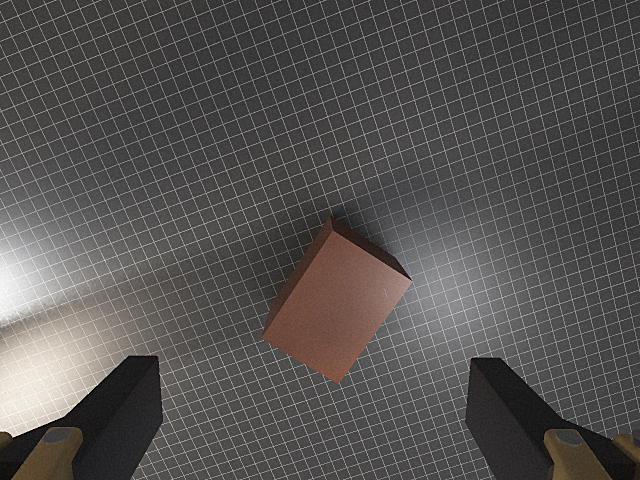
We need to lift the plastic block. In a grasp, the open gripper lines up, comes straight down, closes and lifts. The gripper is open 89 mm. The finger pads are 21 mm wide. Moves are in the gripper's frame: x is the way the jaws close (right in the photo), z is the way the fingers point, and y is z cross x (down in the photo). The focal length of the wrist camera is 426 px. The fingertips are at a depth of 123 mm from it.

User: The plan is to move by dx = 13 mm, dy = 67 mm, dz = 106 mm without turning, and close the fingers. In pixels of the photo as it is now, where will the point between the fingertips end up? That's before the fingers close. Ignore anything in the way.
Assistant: [337, 394]

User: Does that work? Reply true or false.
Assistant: false

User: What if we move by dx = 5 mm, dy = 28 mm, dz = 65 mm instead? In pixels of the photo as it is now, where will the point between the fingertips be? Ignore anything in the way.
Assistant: [327, 366]

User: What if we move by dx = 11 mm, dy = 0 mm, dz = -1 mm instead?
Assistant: [352, 392]

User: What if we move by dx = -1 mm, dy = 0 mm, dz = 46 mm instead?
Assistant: [314, 326]
